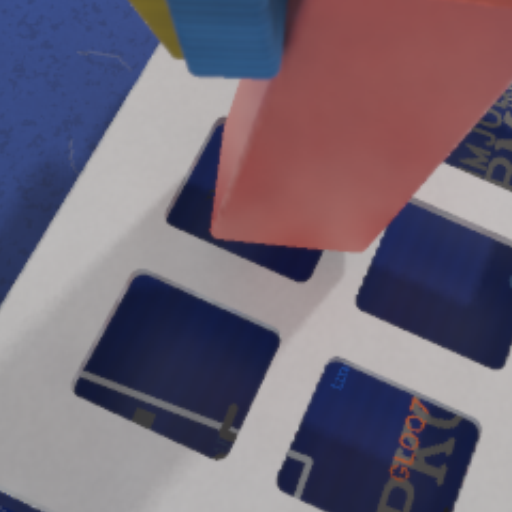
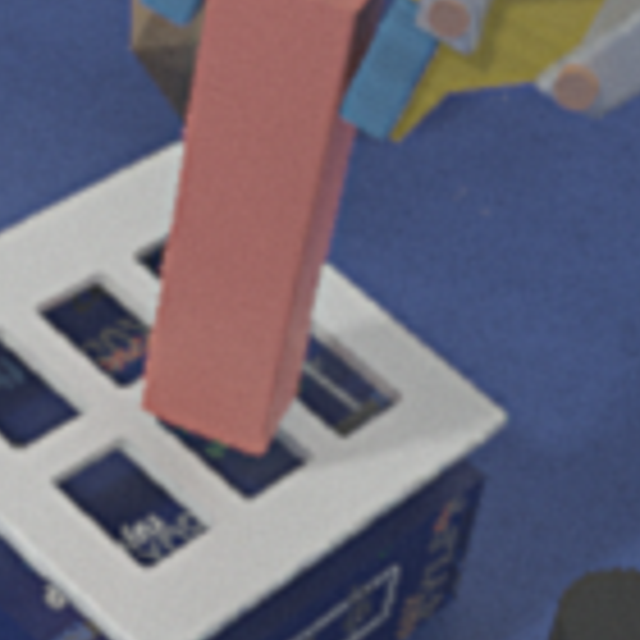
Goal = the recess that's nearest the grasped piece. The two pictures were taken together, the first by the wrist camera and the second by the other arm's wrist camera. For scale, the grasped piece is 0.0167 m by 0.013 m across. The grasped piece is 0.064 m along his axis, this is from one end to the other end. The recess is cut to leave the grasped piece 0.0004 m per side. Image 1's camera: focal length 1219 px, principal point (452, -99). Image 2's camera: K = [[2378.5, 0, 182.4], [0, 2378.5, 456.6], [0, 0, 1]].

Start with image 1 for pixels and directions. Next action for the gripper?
Swing the grasped piece's back end 8° to the left and 3° away from the viewer, pivoting on its tip. Roll it 20° clockwise, as seen from its back end. Move the grasped piece 3.6 mm to the left. Then slide it straight in.

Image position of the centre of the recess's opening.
(261, 196)

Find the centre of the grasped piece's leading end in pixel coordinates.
(295, 185)

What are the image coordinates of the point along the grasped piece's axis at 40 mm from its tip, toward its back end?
(373, 46)

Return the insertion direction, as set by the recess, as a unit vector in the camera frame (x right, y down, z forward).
[-0.13, 0.53, 0.84]

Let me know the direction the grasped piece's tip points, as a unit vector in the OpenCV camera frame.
[-0.26, 0.47, 0.84]

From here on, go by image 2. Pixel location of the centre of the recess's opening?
(234, 437)

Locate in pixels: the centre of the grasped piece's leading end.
(217, 403)

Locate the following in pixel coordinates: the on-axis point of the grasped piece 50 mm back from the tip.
(283, 69)

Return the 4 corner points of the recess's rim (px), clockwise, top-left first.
(150, 417), (221, 373), (317, 457), (247, 504)

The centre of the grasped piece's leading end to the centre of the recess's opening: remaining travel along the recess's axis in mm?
4.2 mm

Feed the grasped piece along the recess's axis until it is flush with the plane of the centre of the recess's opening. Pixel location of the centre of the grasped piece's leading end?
(208, 425)

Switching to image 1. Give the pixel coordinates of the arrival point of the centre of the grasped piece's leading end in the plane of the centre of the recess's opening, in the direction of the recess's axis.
(294, 198)
